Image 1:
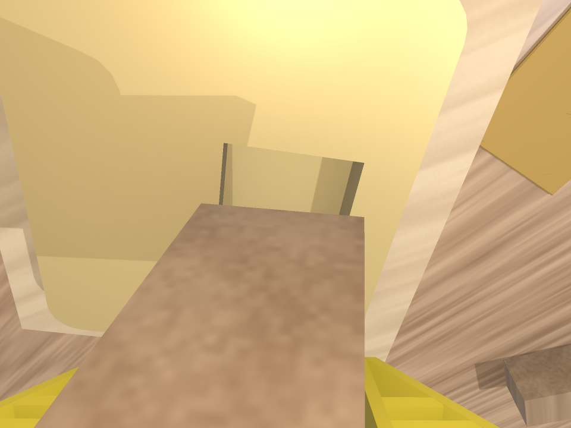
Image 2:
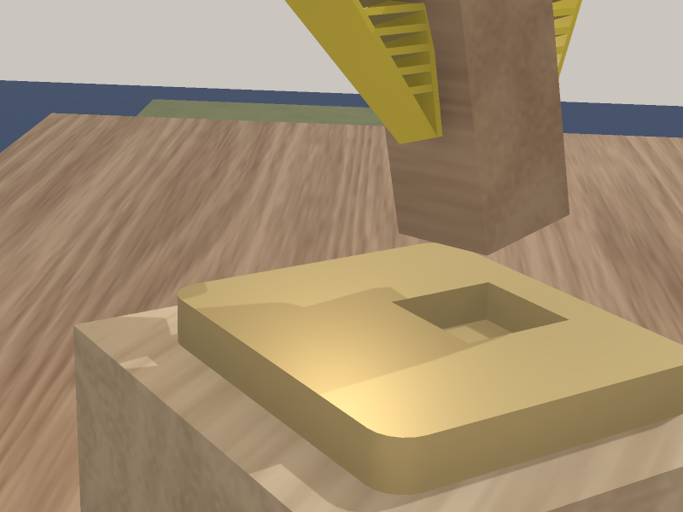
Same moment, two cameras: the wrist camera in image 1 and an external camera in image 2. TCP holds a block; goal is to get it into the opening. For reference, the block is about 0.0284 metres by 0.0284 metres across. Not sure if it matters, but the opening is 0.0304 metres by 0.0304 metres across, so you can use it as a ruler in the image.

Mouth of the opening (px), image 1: (284, 212)
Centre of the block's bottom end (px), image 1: (280, 275)
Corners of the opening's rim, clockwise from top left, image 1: (223, 142), (364, 162), (334, 269), (214, 255)
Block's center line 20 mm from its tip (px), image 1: (257, 357)
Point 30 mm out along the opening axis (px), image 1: (283, 306)
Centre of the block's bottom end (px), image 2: (483, 224)
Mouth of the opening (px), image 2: (479, 310)
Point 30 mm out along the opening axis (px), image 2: (486, 190)
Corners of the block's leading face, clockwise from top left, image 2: (398, 233), (480, 196), (569, 214), (487, 256)
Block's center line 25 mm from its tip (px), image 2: (472, 122)
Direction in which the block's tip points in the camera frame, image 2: [0.14, 0.92, 0.36]
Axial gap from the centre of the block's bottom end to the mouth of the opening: 22 mm
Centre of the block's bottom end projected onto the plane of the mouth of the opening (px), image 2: (478, 311)
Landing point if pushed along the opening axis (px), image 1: (281, 212)
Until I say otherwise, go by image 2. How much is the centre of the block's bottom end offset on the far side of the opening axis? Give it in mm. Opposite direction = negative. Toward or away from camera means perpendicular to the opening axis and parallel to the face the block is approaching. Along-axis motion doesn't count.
-1
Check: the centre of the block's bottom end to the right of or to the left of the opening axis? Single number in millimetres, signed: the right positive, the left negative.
0
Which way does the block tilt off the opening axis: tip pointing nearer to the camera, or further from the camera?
Further
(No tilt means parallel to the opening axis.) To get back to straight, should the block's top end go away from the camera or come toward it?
Away
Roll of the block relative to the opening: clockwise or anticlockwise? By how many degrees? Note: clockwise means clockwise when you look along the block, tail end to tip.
8.6° anticlockwise
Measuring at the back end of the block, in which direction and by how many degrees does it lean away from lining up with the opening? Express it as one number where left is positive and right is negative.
+9.1°
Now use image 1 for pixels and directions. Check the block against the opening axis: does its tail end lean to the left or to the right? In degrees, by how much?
9.2° left
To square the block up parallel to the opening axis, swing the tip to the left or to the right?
Left
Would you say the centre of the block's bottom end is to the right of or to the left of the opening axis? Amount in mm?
1 mm left
